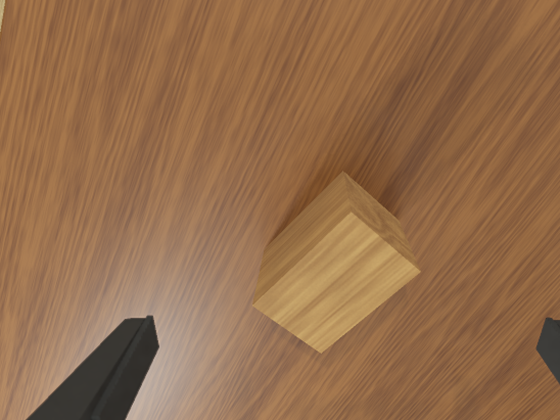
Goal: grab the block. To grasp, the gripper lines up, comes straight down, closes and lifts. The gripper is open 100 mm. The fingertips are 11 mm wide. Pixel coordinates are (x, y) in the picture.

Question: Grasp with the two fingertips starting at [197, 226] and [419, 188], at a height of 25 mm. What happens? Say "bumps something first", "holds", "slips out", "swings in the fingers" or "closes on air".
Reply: slips out
